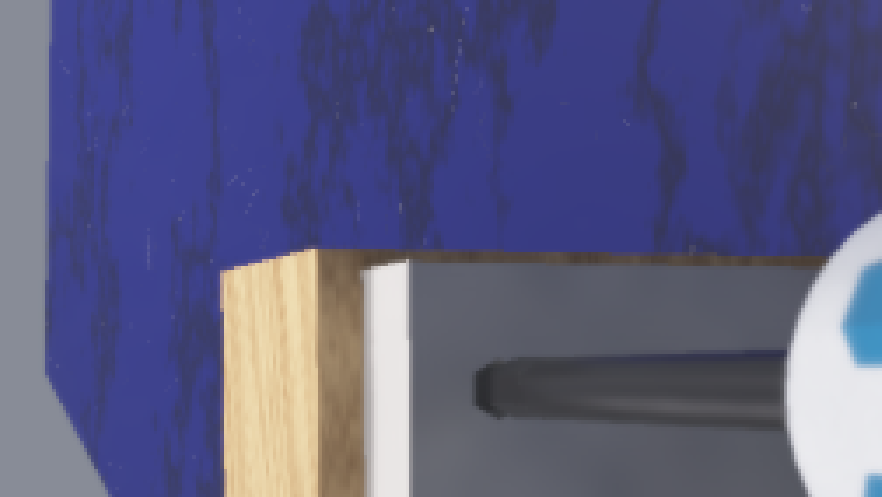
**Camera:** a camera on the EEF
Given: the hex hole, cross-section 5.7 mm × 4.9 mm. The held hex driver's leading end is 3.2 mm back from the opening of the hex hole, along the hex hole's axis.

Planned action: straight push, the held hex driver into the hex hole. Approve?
Yes. It's lined up and straight, so guide it straight in.
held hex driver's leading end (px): (511, 387)
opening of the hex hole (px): (499, 388)
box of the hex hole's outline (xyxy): [473, 359, 524, 418]
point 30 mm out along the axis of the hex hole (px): (628, 390)
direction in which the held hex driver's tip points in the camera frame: [-0.37, -0.01, 0.93]
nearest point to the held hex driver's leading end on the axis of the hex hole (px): (511, 389)
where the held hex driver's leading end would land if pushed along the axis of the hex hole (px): (499, 387)
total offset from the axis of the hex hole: 0.1 mm
